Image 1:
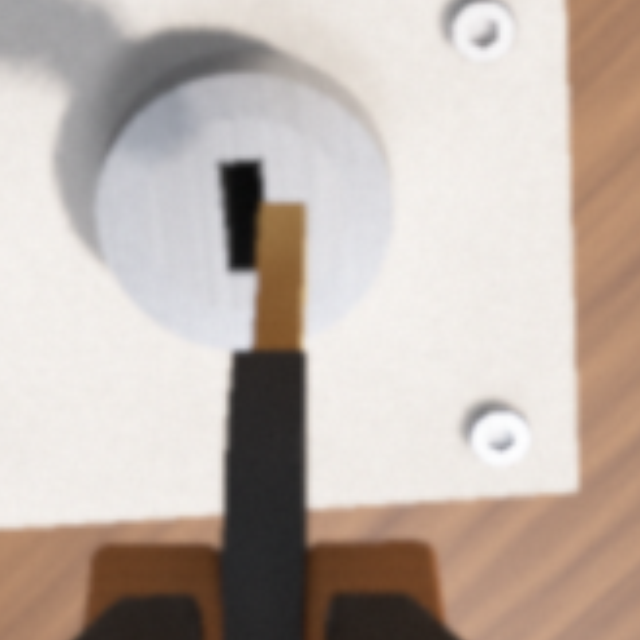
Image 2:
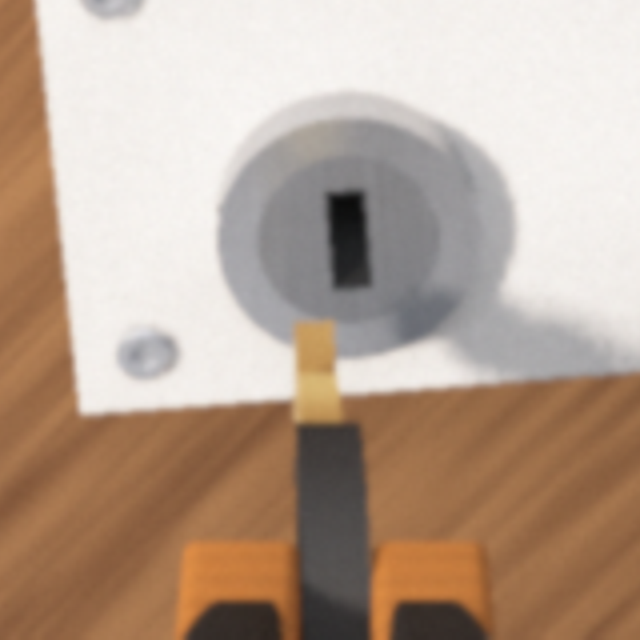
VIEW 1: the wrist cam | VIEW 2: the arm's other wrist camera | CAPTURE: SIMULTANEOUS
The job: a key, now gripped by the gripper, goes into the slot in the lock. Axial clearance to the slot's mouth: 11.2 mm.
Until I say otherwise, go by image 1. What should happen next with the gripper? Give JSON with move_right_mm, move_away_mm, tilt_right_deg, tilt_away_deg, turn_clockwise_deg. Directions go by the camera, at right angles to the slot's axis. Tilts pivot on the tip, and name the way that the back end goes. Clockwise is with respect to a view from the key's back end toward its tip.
{"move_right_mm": -2.7, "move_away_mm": 3.0, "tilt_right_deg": 1, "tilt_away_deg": -5, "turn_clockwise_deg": -4}
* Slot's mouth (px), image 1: (245, 216)
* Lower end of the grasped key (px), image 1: (285, 237)
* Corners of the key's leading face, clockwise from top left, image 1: (263, 220), (307, 220), (307, 254), (264, 254)
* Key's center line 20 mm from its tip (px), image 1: (277, 396)
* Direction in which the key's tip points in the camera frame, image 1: [0.04, -0.55, 0.83]
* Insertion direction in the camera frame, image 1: [0.03, -0.47, 0.88]
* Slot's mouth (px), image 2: (348, 240)
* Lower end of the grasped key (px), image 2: (313, 348)
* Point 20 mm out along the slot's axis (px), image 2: (356, 374)
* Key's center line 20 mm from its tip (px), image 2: (322, 478)
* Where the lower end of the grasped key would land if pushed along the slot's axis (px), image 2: (310, 275)
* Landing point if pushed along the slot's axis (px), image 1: (287, 175)
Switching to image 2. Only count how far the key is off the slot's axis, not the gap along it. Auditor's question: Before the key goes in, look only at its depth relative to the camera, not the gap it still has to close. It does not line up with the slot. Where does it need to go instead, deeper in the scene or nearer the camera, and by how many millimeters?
Nearer the camera, 2.8 mm
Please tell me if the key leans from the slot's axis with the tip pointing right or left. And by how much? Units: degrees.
Left, 1°
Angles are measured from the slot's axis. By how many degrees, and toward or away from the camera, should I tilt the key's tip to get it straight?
5 degrees, toward the camera.
